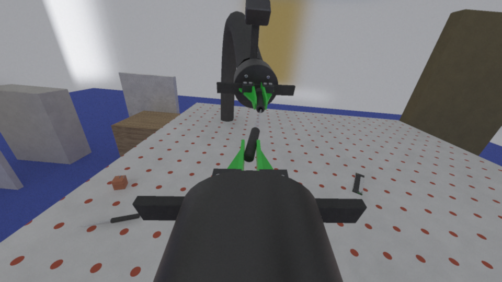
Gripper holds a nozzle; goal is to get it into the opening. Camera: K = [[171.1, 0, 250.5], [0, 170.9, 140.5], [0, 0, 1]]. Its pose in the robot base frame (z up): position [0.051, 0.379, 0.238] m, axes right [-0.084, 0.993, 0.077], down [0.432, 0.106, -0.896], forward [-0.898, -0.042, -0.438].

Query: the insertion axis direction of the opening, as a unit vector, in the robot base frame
[-0.98, -0.09, 0.19]
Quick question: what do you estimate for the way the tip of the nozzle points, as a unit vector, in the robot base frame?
[-0.98, 0.06, 0.18]
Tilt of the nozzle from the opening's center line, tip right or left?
right
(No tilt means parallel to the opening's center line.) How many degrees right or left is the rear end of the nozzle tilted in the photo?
8.5° left.
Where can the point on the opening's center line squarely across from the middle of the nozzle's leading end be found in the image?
[261, 116]
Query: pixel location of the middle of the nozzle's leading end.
[260, 109]
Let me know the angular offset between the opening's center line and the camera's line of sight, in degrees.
26.4
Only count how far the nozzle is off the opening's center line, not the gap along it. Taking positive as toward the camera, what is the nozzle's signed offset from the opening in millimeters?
+8.8 mm
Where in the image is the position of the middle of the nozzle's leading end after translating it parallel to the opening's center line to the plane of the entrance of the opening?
[260, 102]
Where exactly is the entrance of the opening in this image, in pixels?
[260, 109]
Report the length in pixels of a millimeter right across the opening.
0.8
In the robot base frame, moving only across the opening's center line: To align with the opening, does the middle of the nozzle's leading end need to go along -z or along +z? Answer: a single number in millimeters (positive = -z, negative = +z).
8.6
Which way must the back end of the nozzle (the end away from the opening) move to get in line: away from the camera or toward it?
Away from the camera
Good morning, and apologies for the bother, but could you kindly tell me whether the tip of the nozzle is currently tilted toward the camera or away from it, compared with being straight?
Away
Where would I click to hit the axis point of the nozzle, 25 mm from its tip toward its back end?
[258, 120]
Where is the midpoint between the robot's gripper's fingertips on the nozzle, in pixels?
[250, 144]
